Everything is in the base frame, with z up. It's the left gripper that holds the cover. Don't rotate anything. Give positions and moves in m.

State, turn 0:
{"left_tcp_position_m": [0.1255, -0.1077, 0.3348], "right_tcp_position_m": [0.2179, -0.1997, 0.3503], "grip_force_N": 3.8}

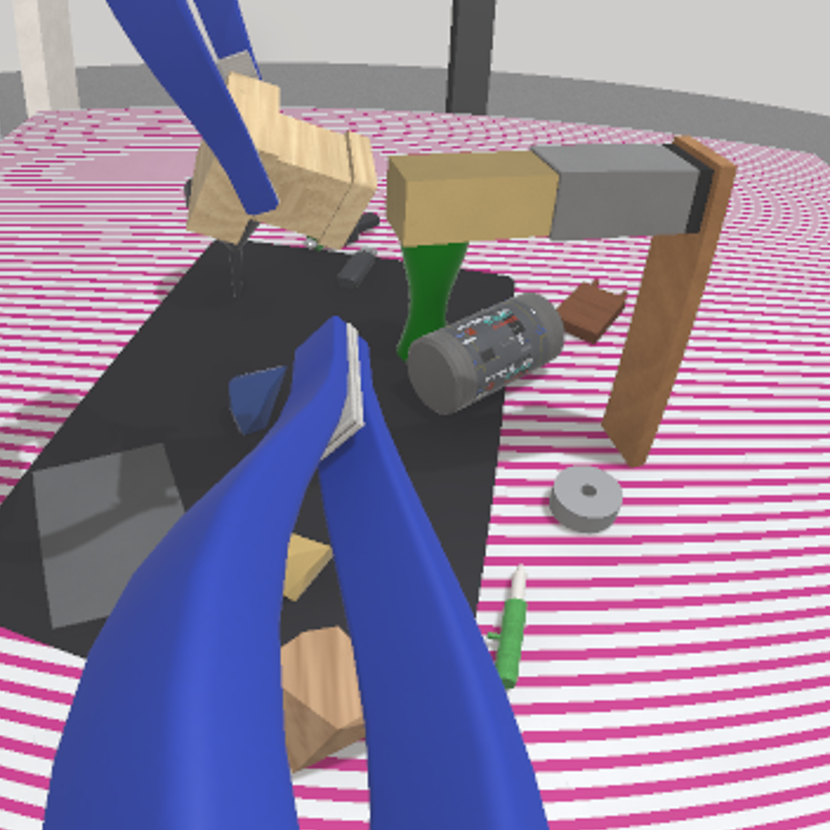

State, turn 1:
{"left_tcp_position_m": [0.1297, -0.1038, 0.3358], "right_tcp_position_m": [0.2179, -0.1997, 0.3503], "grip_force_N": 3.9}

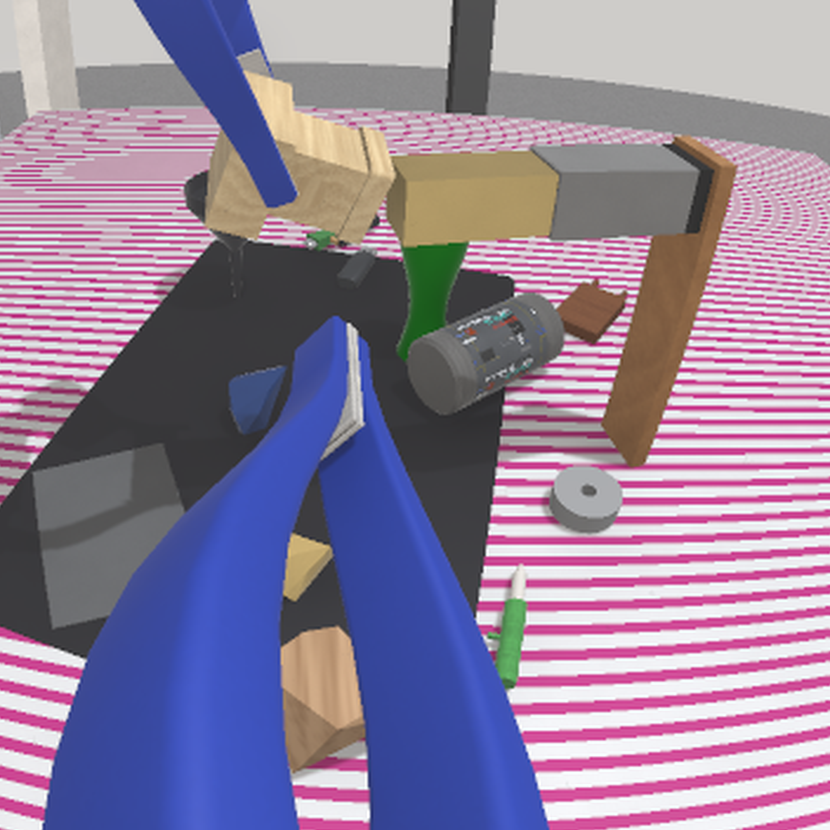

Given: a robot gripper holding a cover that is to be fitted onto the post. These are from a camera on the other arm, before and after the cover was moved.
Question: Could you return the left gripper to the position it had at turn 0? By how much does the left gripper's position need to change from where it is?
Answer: [-0.0042, -0.0039, -0.0010]
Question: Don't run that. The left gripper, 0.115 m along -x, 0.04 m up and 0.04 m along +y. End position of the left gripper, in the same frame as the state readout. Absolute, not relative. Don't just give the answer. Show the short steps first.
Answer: Now at [0.1297, -0.1038, 0.3358]
Move by [-0.1150, 0.0400, 0.0400]
x: 0.1297 - 0.1150 = 0.0147
y: -0.1038 + 0.0400 = -0.0638
z: 0.3358 + 0.0400 = 0.3758
=> [0.0147, -0.0638, 0.3758]
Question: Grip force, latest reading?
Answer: 3.9 N
